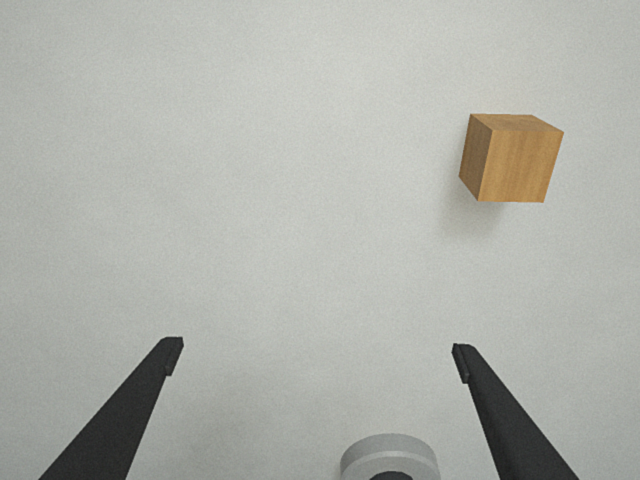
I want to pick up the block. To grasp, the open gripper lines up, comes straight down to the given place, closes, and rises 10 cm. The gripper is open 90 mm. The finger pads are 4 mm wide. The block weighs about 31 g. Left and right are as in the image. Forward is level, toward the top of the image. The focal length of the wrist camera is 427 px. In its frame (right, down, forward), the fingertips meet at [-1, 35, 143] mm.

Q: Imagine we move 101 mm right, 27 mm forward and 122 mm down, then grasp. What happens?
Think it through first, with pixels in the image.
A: Open fingertips: [422, 153] and [585, 157]
Their height above the table: 19 mm
Way in: clear.
The fingers overlap it by 19 mm from their tips.
Width at the pads: 34 mm
Once gripped, the pads press on it head-on.
Weight: about 31 g
Center of mass: [505, 156], 2 mm horizontally from the middle of where it's gripped
The pads can hold that.
Answer: It's held firmly, and lifts cleanly.
